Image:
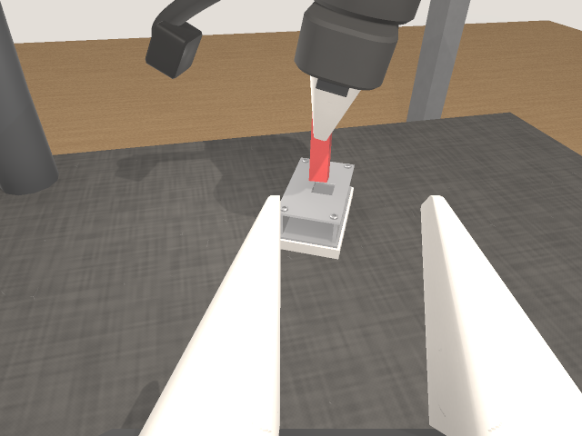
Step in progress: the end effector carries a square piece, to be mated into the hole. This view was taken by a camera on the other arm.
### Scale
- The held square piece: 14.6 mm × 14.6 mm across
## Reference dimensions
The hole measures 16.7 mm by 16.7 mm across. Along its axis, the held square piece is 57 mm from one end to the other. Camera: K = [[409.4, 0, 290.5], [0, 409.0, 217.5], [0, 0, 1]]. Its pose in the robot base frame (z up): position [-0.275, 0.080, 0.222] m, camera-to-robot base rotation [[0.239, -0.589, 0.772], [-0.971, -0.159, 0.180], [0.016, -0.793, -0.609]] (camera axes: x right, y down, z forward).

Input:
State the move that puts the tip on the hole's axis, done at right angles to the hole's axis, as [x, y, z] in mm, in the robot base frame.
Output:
[0.2, -4.1, 0.0]
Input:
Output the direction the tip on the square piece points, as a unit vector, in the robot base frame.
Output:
[-0.22, -0.04, -0.97]
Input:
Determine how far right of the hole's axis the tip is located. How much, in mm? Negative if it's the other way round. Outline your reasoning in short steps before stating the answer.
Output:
Tip at [319, 178], hole at [323, 188]
Gap along the axis ≈ 8.5 mm
Pushed straight in, it lands at [318, 187]
Its miss has a component of 4.9 px left
Scale that way ≈ 1.21 px/mm
Offset = 4.9 / 1.21 = 4.0 mm
Answer: -4.0
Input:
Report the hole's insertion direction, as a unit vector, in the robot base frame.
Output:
[0.00, 0.00, -1.00]
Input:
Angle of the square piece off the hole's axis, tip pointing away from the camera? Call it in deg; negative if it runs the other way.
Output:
-13
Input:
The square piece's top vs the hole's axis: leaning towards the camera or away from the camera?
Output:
Away
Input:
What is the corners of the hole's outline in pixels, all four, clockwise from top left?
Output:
[315, 181], [334, 184], [331, 195], [311, 192]
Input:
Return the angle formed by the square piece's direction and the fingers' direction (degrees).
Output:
19°
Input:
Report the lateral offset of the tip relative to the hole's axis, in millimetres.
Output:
4.1 mm
